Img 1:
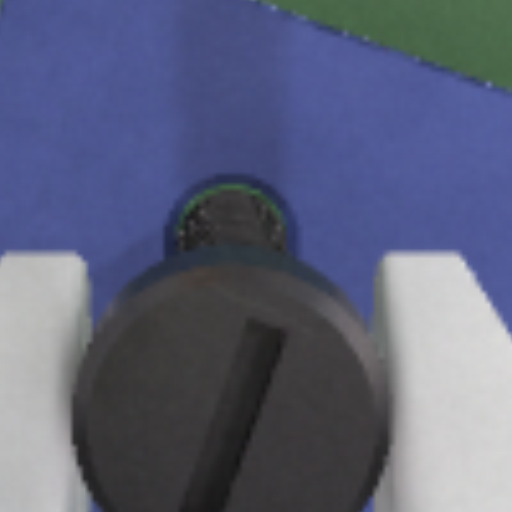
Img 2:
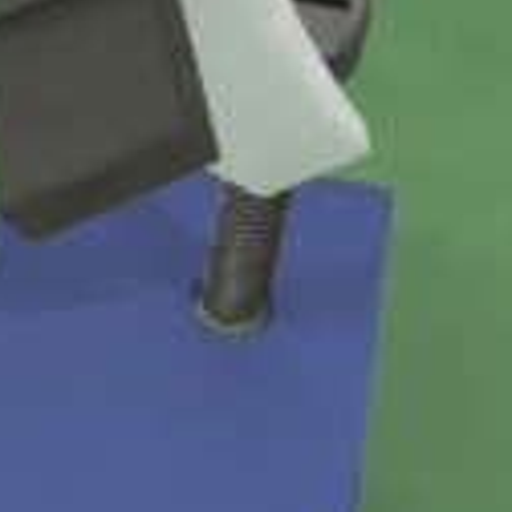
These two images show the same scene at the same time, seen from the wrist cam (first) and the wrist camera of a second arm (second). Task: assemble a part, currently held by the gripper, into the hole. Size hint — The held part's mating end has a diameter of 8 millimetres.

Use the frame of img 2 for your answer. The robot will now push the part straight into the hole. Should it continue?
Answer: Yes. It's lined up and straight, so push it straight in.
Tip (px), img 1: (231, 240)
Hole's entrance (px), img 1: (231, 242)
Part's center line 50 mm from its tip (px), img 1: (231, 400)
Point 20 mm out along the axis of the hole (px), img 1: (233, 292)
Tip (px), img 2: (232, 301)
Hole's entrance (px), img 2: (231, 302)
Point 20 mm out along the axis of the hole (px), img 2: (251, 204)
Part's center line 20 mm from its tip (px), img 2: (253, 202)
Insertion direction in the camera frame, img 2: [0.00, 0.63, 0.77]
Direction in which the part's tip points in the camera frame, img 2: [-0.01, 0.64, 0.77]
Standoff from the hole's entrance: 0.2 mm
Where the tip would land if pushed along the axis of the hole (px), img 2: (232, 302)
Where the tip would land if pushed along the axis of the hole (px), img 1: (231, 240)
